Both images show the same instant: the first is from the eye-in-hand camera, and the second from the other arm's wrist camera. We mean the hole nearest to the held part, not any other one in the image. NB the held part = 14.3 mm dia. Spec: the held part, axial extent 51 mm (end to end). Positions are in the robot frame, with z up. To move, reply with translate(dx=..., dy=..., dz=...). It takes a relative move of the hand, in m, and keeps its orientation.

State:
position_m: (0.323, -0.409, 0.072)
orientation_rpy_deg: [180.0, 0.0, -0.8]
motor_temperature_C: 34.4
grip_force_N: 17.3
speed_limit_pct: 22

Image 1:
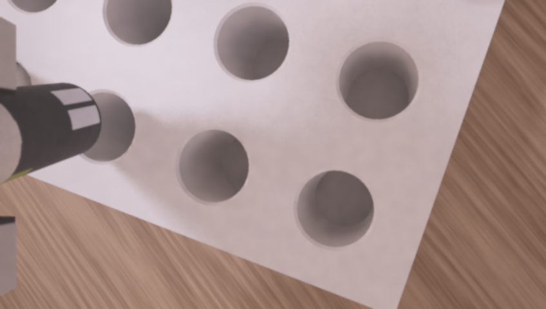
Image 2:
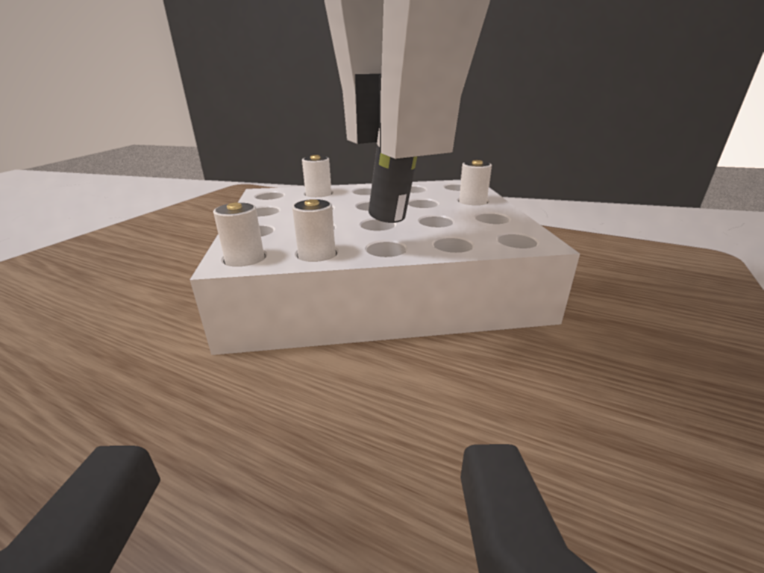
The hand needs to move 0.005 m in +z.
translate(dx=0.000, dy=0.000, dz=0.005)
